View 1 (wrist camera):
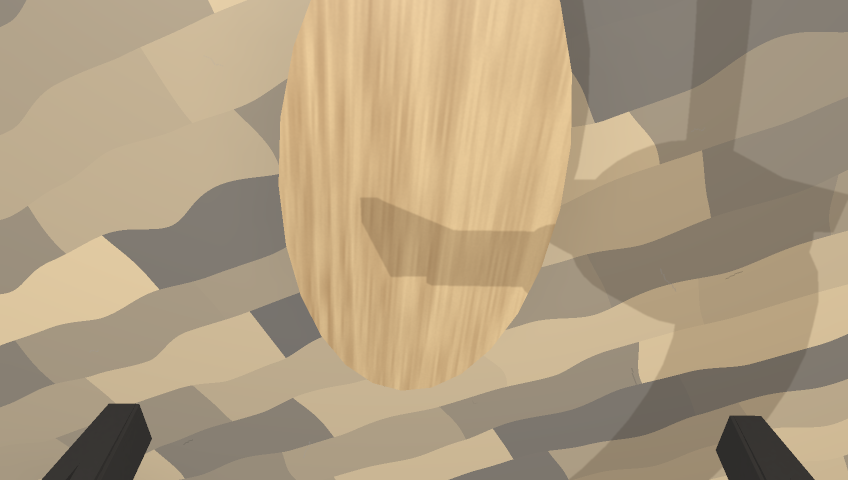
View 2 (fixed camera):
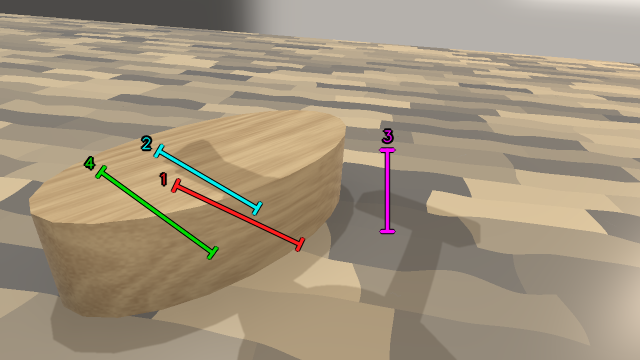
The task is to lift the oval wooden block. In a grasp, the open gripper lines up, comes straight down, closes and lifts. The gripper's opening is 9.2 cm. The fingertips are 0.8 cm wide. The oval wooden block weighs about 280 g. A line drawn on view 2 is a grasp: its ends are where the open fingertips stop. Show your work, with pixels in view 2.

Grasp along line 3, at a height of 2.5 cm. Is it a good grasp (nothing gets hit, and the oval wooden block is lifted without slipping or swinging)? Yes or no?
Open fingertips: [387, 231] and [387, 150]
Way in: clear.
Between the pads: nothing. They close 2.2 cm to the side of it.
Answer: No
